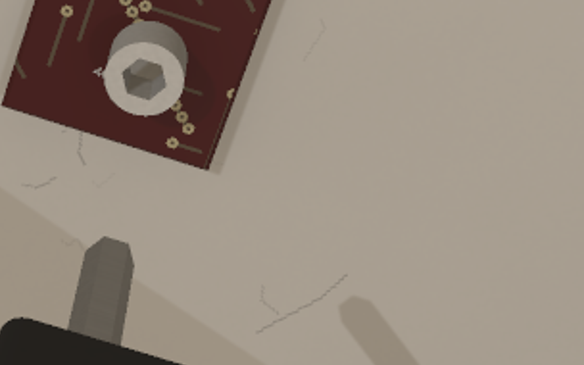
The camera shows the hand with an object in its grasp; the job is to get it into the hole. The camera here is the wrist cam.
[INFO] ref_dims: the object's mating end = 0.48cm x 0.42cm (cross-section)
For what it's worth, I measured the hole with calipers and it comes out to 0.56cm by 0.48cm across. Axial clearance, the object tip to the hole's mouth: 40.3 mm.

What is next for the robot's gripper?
It's lined up and straight, so guide it straight in.
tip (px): (110, 256)
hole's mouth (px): (144, 79)
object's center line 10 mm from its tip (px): (98, 316)
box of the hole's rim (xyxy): [122, 59, 165, 99]
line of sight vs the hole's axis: 25°
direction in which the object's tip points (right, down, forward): [0.01, -0.30, 0.95]
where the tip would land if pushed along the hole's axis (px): (145, 79)
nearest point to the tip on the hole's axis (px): (108, 256)
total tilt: 0°
